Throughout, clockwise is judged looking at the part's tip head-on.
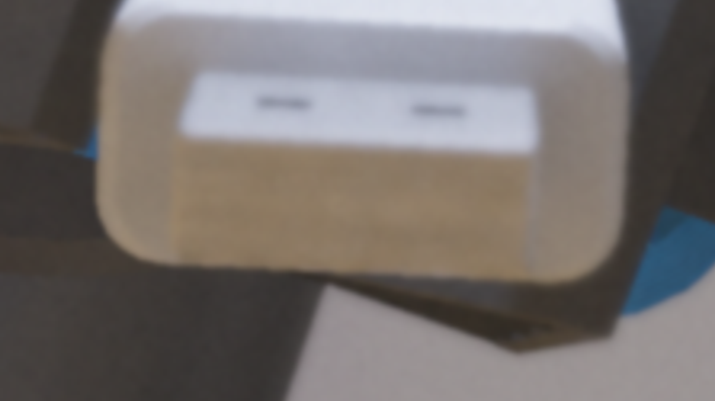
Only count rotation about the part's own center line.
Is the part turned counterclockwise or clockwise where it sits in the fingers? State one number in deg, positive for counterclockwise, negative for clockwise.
+19
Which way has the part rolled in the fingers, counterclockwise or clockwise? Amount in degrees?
19° counterclockwise
